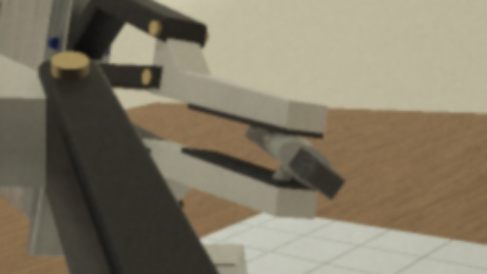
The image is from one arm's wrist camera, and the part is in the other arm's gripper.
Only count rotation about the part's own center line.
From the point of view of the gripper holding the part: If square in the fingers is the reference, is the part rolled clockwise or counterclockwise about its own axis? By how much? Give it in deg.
27° counterclockwise
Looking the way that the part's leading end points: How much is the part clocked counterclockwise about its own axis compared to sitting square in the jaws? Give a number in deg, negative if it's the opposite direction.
27
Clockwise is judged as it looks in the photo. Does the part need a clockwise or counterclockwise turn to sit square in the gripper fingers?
Counterclockwise
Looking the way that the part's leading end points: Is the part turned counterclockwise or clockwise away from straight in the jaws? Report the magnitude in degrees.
27° counterclockwise
